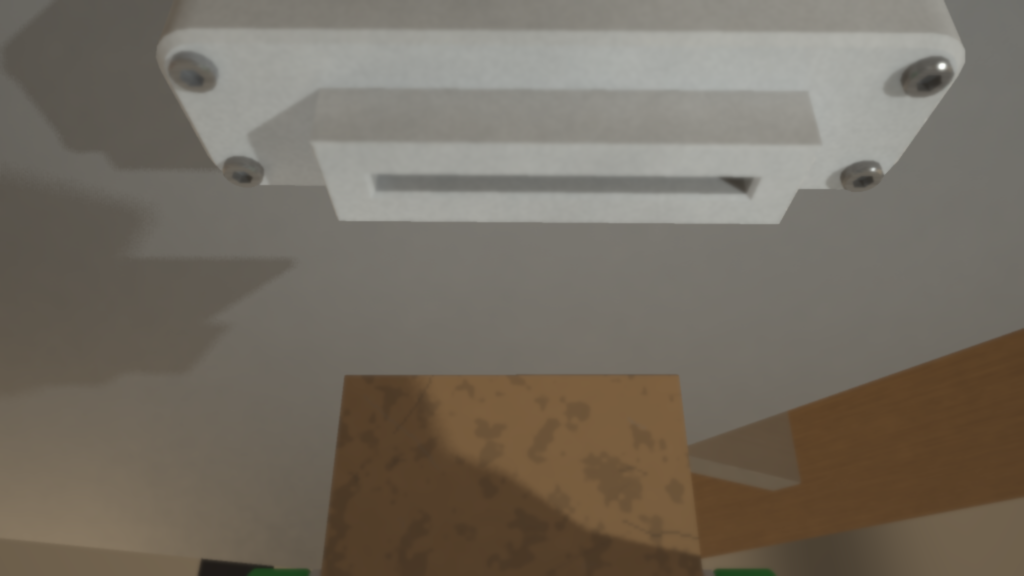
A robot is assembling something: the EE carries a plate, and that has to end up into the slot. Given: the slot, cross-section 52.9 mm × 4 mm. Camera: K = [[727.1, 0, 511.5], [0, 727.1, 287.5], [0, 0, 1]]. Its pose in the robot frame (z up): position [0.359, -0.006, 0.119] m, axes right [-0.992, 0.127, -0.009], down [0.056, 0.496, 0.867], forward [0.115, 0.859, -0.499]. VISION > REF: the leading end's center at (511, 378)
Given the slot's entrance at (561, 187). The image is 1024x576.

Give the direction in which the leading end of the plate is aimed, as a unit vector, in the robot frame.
[0.01, -0.02, -1.00]
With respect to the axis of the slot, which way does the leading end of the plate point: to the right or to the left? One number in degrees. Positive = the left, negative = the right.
1
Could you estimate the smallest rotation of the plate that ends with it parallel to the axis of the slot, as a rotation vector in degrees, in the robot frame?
[1, 0, 0]
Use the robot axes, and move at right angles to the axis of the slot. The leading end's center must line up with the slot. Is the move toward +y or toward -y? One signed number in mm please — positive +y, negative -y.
-25
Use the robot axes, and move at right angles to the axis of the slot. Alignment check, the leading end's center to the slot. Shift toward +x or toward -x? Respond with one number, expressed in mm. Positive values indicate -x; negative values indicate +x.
10
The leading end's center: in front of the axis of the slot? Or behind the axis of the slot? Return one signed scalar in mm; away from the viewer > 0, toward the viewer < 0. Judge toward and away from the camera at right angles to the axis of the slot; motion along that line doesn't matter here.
26
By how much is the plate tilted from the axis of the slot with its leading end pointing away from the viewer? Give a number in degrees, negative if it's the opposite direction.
-1
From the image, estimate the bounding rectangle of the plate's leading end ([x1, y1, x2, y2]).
[344, 374, 678, 382]
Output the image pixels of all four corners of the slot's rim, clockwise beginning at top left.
(369, 177), (755, 180), (747, 197), (374, 195)
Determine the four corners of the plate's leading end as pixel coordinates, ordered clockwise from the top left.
(344, 374), (678, 374), (674, 382), (348, 382)
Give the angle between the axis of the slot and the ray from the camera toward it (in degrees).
52
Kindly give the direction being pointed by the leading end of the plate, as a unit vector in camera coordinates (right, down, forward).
[0.00, -0.87, 0.49]
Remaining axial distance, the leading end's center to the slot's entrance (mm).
18 mm
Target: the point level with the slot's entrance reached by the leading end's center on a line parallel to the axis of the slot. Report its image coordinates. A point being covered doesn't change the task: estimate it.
(512, 281)
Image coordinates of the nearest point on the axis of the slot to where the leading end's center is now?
(565, 299)
